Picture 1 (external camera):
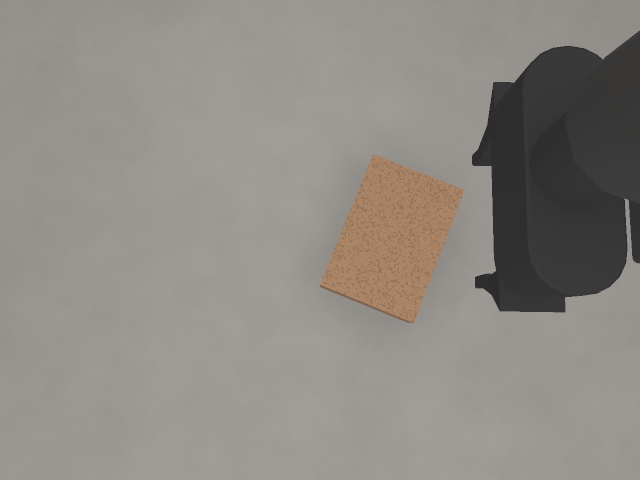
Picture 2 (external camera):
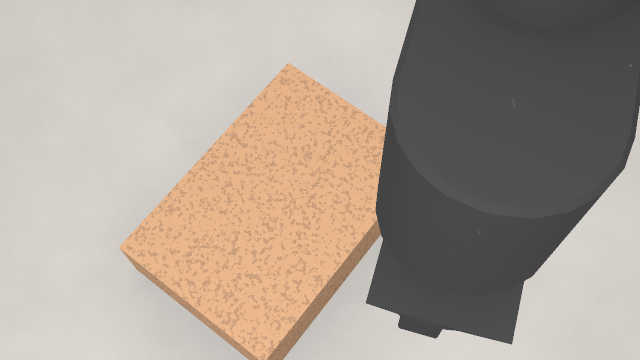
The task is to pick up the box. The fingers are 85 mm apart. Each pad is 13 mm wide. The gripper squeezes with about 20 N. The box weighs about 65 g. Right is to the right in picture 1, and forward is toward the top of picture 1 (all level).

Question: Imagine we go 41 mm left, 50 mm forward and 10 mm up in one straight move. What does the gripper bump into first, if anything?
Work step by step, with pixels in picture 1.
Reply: Path of the gripper's tip: (483, 220) to (430, 152)
Height above the table: 35 mm to 44 mm
Nothing is in the way.
Answer: Nothing
